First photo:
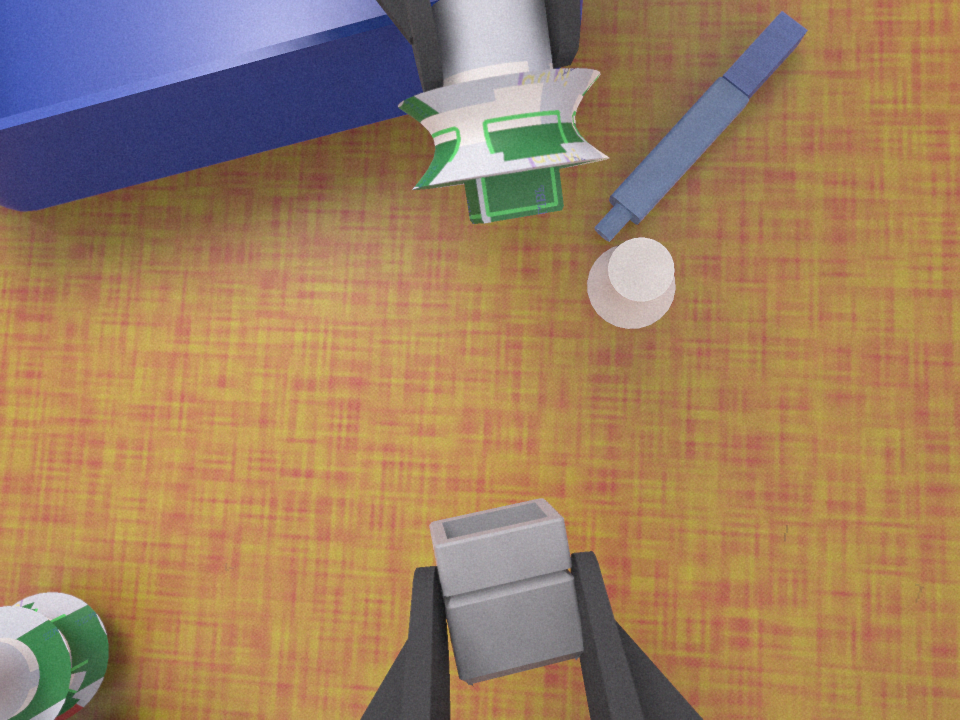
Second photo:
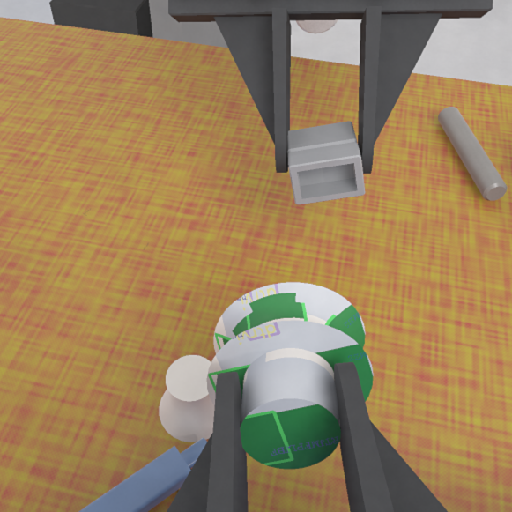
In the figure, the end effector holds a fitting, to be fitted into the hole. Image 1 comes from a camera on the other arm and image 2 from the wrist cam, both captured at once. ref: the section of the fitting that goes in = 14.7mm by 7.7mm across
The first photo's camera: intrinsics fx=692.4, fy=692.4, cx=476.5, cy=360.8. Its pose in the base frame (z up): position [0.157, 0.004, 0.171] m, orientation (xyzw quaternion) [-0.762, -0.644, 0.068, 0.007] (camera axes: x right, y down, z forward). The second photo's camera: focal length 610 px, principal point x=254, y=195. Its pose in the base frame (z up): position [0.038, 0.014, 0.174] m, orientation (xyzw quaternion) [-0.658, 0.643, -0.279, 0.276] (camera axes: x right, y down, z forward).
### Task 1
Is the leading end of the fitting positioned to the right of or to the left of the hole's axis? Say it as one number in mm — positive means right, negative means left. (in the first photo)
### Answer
12.9
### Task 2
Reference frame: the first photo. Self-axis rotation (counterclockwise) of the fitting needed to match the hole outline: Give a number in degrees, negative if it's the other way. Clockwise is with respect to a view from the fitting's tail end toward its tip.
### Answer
-6
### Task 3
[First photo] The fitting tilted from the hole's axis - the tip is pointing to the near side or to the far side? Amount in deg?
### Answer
far side, 9 degrees
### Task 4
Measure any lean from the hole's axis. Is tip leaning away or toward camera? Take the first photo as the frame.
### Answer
away
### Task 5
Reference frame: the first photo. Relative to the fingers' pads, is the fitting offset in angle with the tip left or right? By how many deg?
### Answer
left, 3 degrees
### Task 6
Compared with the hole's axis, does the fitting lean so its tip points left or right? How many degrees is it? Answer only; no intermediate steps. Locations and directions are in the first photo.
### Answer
left, 1 degree
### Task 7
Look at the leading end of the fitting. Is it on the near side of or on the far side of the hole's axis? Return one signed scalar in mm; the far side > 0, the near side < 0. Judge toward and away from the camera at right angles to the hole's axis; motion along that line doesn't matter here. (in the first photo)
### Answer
7.2
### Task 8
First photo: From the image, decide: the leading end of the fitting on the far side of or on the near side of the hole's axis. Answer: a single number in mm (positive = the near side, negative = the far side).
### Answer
-7.2
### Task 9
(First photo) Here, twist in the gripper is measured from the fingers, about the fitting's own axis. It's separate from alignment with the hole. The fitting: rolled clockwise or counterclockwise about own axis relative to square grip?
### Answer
counterclockwise
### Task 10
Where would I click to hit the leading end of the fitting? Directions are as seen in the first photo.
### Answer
x=516, y=217
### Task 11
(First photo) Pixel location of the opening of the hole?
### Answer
x=493, y=519
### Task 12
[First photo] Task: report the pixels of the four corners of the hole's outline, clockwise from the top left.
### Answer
x=441, y=522, x=535, y=502, x=548, y=516, x=447, y=539
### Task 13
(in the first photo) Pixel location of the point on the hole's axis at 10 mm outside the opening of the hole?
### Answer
x=482, y=461
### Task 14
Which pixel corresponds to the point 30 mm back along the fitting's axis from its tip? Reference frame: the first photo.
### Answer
x=490, y=32
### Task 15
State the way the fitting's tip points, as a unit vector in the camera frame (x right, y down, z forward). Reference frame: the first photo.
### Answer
[0.15, 0.96, 0.22]
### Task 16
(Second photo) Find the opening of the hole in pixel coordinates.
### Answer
x=327, y=181
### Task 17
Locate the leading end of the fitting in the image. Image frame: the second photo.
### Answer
x=288, y=321
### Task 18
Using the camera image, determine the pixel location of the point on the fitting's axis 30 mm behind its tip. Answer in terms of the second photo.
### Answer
x=289, y=416
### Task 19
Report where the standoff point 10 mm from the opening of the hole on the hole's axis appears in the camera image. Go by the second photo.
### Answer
x=330, y=200
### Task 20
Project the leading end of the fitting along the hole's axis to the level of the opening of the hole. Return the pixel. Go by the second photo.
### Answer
x=283, y=201
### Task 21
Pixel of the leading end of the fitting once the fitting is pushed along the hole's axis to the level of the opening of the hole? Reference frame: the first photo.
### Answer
x=565, y=495
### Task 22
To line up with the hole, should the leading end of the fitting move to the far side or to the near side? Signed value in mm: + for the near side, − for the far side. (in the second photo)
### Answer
5.8
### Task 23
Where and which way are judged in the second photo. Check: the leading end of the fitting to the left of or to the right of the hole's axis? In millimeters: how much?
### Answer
left, 13.6 mm
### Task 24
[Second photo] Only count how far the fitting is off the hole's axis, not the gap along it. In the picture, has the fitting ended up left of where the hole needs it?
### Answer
Yes
